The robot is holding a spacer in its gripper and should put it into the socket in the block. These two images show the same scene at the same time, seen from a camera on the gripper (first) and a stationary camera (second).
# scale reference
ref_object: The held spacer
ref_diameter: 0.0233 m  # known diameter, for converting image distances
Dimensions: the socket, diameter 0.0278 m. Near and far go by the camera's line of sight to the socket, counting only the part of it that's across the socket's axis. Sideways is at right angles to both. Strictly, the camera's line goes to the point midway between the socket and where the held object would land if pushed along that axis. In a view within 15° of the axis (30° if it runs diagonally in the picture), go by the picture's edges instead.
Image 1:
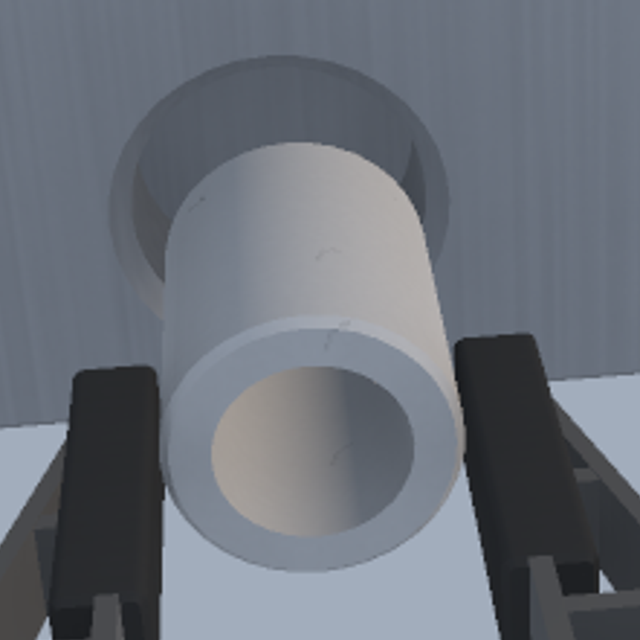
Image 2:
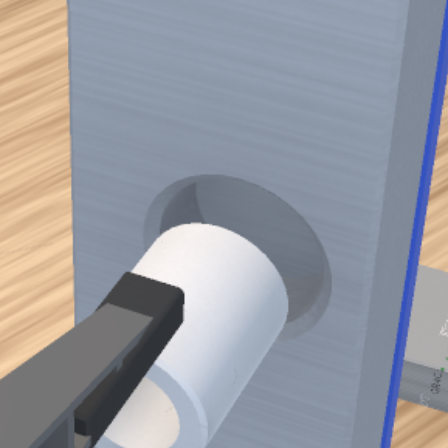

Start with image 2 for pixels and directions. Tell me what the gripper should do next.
It's lined up and straight, so guide it straight in.
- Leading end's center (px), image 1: (296, 260)
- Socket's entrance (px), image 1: (280, 212)
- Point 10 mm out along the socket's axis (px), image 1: (284, 265)
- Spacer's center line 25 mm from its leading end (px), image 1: (310, 417)
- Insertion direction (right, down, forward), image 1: [-0.07, -0.42, 0.90]
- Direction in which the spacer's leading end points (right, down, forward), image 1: [-0.08, -0.42, 0.90]
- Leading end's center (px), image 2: (216, 287)
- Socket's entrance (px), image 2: (235, 261)
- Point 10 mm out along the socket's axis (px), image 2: (208, 298)
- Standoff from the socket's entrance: 8 mm
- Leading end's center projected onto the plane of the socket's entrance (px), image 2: (238, 257)
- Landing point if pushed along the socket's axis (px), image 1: (292, 216)

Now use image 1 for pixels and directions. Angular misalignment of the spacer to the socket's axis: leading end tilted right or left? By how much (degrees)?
0°
